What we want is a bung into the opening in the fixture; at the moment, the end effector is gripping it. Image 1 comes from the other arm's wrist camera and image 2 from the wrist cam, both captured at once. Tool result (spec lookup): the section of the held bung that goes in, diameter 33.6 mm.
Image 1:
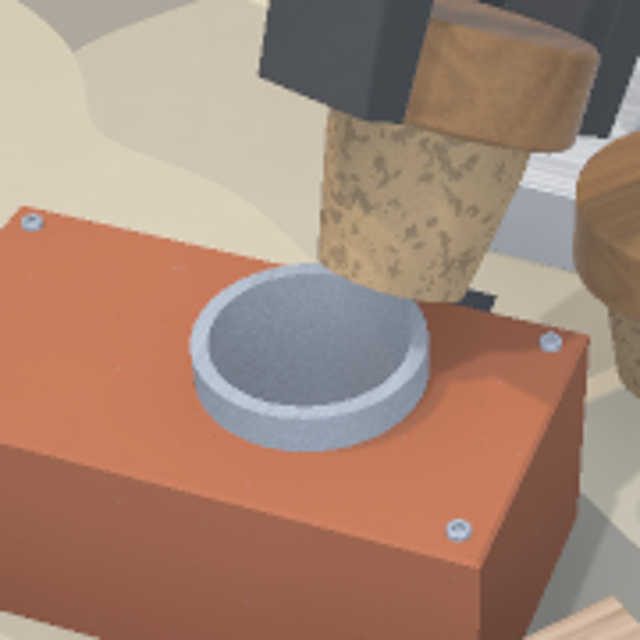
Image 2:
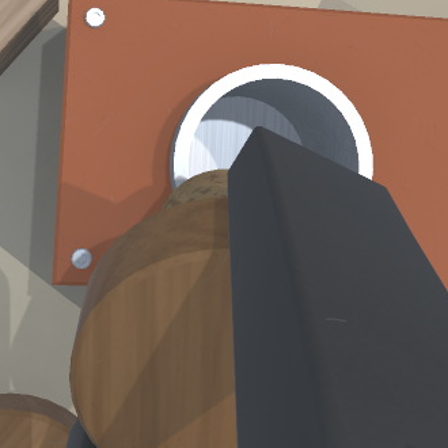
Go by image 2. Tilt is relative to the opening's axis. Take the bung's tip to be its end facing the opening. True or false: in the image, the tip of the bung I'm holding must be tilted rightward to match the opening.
False

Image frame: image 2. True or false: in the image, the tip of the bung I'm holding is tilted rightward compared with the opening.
True

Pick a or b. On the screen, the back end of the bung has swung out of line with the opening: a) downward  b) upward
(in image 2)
a

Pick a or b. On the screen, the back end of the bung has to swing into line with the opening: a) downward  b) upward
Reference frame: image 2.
b

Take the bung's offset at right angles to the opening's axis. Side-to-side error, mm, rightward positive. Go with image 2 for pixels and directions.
-10.7 mm

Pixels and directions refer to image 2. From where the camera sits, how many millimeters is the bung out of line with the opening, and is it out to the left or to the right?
10.7 mm, to the left

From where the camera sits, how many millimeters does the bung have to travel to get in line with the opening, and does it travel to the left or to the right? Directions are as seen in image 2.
10.7 mm, to the right

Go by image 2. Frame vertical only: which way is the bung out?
Toward the bottom

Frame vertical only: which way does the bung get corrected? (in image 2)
Toward the top

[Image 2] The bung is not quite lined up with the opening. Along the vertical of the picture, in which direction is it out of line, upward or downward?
Downward
